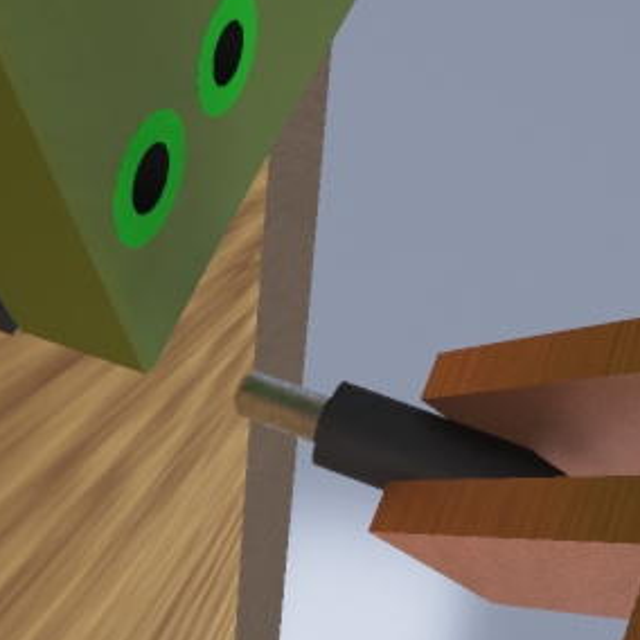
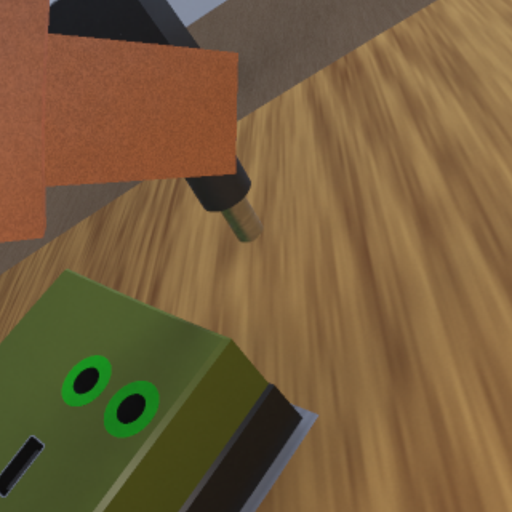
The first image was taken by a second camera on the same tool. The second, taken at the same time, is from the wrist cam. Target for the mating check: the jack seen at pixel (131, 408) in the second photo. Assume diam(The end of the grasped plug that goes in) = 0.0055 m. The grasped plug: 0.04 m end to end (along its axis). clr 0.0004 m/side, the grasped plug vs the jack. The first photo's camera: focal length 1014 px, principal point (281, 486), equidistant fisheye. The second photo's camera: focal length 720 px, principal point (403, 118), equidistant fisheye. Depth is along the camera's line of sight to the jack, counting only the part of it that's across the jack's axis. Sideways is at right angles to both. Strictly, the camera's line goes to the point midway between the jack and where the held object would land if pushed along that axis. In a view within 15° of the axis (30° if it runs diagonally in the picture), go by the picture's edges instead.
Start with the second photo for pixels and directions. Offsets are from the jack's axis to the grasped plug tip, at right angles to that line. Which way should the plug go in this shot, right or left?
It should go left.
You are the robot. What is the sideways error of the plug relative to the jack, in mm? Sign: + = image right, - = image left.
+38 mm
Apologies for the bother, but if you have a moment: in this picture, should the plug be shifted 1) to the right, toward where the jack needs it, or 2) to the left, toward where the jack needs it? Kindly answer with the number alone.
2
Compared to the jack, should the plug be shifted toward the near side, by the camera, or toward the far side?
Toward the near side, 14 mm.
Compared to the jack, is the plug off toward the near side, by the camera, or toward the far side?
Toward the far side, 14 mm.
